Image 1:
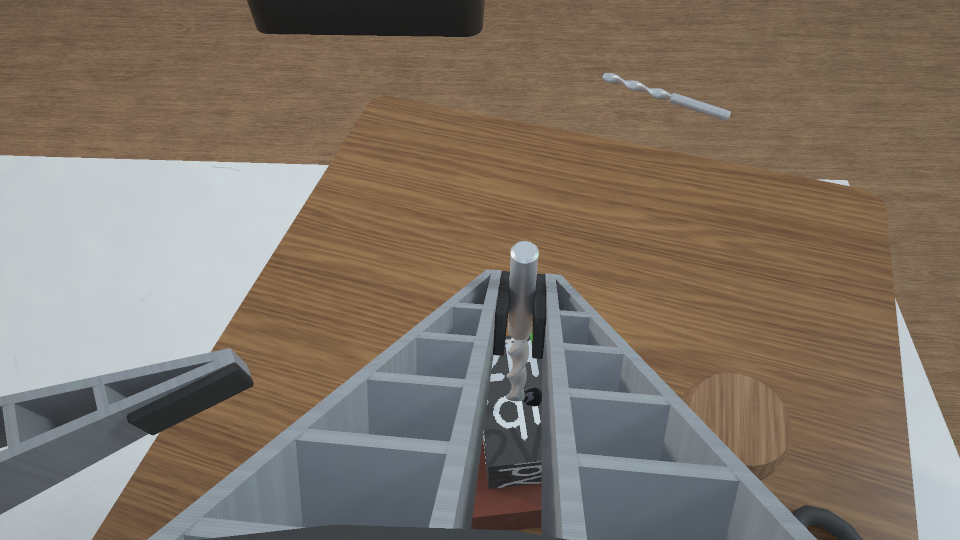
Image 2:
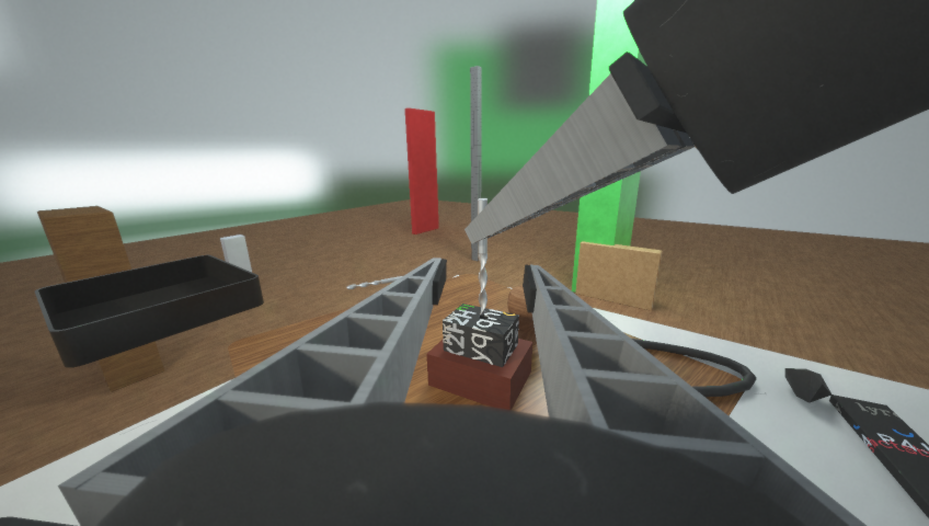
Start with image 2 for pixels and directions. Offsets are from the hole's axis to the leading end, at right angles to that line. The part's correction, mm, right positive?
1 mm
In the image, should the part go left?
No
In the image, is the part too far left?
Yes
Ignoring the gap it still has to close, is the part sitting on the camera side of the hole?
Yes
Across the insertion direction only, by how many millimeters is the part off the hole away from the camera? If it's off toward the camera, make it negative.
-7 mm
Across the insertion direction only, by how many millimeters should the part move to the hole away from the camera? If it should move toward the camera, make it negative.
+7 mm
